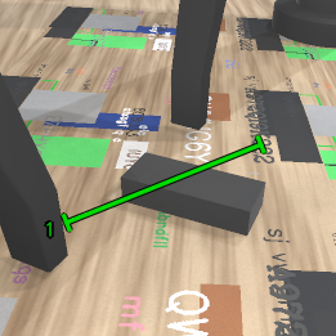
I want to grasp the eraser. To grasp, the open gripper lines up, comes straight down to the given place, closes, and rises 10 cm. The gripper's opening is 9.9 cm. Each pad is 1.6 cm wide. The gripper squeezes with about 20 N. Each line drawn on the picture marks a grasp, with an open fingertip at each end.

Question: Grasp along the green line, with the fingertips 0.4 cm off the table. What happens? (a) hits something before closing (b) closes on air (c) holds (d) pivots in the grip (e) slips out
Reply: c
